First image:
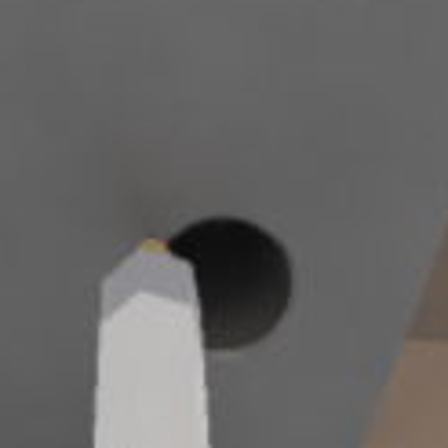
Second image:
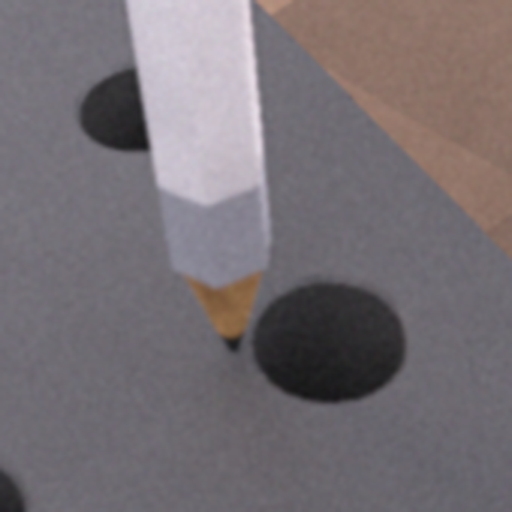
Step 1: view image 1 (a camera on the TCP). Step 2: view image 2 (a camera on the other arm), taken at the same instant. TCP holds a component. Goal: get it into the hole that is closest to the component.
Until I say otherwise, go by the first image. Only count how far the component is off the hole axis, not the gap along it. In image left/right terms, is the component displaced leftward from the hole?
Yes
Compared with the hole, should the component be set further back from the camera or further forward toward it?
Further back
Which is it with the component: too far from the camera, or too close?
Too close to the camera, 4.9 mm.
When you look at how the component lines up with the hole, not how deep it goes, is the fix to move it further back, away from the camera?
Yes
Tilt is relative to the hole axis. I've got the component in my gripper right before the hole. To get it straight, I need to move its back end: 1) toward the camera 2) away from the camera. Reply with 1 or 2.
2
